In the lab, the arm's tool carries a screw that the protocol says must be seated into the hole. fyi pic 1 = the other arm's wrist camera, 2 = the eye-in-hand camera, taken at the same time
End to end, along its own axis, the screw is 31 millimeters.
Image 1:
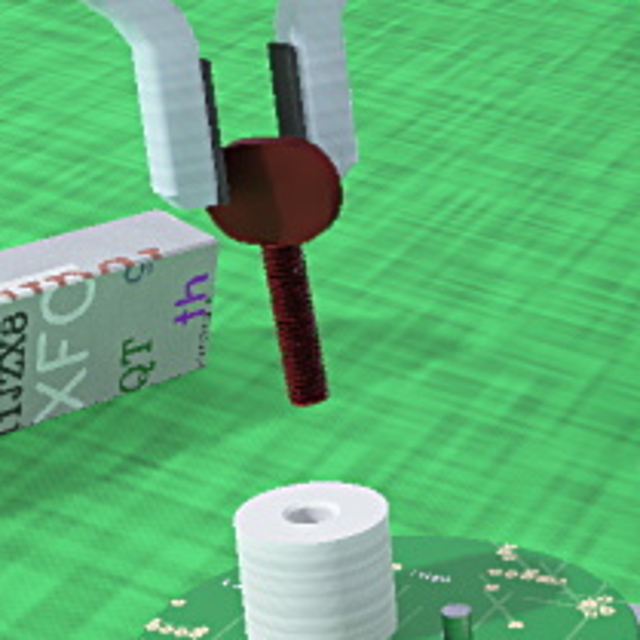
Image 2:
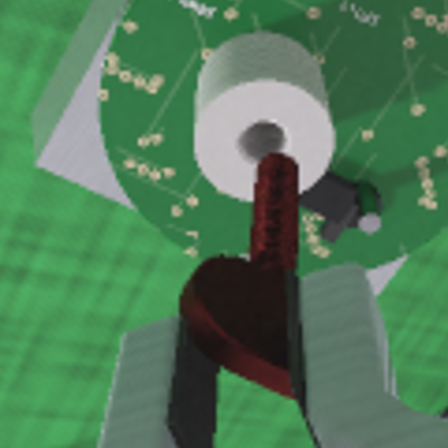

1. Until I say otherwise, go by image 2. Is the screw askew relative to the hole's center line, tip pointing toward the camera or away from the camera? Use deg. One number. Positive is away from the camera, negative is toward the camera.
-1
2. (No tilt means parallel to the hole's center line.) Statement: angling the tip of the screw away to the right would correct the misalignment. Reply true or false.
false
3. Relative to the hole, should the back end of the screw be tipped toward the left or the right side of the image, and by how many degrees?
Toward the right side, 5 degrees
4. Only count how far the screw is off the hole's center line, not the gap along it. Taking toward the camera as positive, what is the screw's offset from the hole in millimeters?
3.8 mm
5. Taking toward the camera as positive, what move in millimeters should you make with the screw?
-3.8 mm
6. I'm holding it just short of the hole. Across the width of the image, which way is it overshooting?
To the right.
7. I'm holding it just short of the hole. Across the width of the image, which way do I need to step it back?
To the left.
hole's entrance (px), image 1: (310, 512)
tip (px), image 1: (309, 399)
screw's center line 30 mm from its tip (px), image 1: (264, 152)
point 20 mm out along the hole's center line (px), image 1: (294, 351)
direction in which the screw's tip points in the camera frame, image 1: [0.20, 0.91, 0.37]
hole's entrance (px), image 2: (264, 143)
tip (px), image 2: (277, 169)
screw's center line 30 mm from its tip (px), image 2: (267, 361)
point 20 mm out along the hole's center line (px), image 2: (270, 235)
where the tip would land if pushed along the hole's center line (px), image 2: (272, 116)
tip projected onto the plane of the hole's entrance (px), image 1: (319, 498)
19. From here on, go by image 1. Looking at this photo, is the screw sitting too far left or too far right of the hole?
It's sitting too far right.
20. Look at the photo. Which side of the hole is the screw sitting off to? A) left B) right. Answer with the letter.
B
